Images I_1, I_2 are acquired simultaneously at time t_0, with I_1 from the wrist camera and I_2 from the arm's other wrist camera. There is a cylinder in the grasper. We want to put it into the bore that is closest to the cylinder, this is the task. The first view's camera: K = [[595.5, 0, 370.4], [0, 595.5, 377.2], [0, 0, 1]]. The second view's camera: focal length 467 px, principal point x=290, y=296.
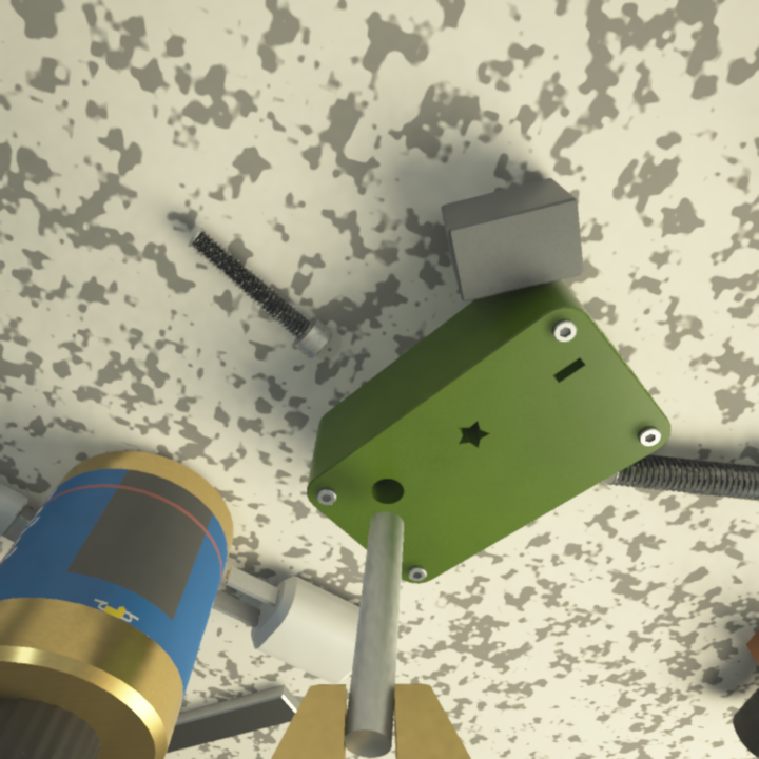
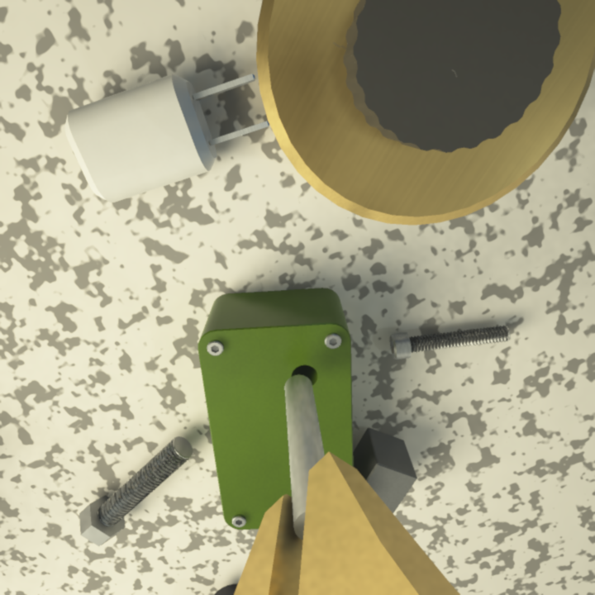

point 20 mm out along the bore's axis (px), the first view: x=387, y=552
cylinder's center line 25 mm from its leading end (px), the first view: x=379, y=612
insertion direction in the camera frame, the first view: [0.03, -0.49, 0.87]
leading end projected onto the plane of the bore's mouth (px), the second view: x=297, y=371
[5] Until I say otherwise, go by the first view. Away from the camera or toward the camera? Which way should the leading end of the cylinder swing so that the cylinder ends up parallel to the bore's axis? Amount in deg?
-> 0°
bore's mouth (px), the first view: x=387, y=491
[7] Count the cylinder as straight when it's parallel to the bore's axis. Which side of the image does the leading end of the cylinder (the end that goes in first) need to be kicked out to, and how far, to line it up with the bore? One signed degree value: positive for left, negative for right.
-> 3°
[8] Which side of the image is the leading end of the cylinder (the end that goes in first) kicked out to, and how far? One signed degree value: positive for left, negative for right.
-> -3°
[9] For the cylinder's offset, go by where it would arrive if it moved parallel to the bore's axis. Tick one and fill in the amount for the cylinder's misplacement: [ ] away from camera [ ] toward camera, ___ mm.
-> Away from camera, 2.7 mm
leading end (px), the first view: x=386, y=524
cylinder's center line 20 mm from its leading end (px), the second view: x=303, y=428
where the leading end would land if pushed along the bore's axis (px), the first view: x=387, y=499
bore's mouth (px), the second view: x=304, y=376
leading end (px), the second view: x=298, y=387
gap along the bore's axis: 8.6 mm
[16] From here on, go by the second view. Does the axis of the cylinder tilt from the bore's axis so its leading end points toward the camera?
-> no
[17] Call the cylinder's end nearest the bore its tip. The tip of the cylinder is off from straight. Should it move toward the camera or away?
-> toward
